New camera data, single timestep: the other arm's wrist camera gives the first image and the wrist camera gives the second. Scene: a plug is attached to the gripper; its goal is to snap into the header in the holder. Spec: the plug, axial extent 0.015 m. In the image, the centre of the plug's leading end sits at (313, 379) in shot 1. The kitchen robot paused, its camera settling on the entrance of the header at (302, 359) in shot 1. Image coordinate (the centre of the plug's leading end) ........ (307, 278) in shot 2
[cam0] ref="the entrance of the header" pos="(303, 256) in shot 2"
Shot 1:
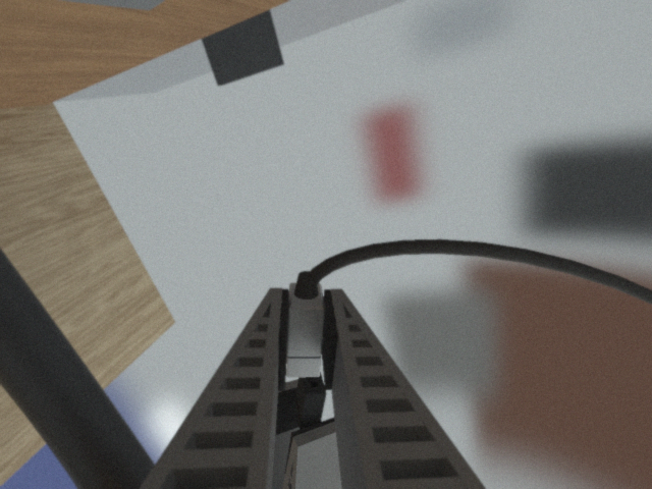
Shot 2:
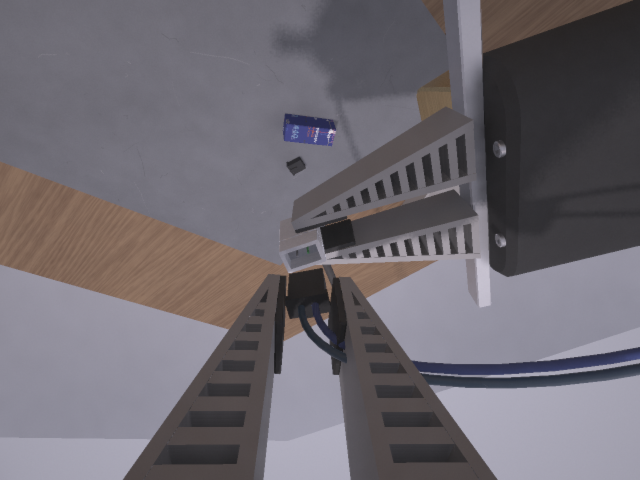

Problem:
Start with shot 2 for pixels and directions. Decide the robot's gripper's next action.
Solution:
Swing the plug's rear end 3 degrees right and 4 degrees farther from the camera, pivoting on its leading end. Roll it 8 degrees counterclockwise, as seen from its rear end. Move the plug 0.9 mm left and 3.5 mm closer to the camera. Then guide it straight in.
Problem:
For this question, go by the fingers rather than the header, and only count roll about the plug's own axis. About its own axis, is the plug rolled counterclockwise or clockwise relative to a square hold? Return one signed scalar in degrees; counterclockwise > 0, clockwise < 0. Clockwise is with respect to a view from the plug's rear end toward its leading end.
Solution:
+15
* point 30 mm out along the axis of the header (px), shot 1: (299, 428)
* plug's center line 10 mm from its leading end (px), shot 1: (308, 401)
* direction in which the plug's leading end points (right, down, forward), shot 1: [0.15, -0.92, -0.36]
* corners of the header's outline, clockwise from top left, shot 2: (283, 254), (315, 243), (321, 259), (291, 269)
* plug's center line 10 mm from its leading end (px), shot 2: (308, 296)
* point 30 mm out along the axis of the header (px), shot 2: (308, 319)
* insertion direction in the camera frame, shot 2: [-0.10, -0.52, 0.85]
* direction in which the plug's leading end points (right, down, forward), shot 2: [-0.05, -0.45, 0.89]
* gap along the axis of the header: 8.0 mm
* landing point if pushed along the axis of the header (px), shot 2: (306, 264)
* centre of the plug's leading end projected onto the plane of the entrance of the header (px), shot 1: (314, 359)
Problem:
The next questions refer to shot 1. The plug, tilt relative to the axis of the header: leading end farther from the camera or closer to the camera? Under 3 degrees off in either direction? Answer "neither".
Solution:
neither
